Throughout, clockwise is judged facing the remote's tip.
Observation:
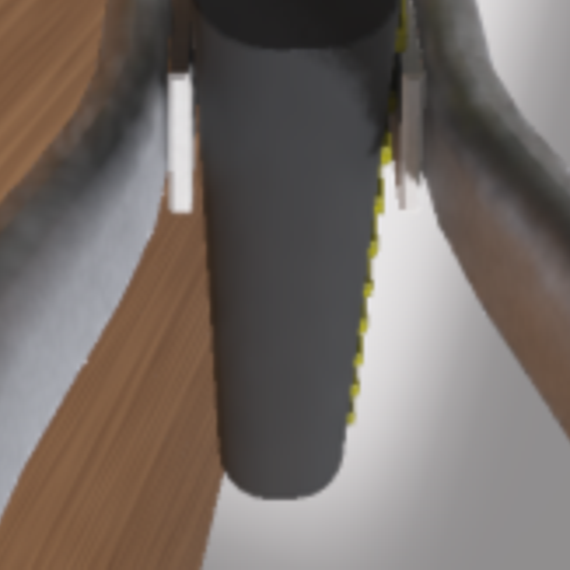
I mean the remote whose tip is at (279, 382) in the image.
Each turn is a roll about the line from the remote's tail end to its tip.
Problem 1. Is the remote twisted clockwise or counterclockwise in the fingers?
clockwise
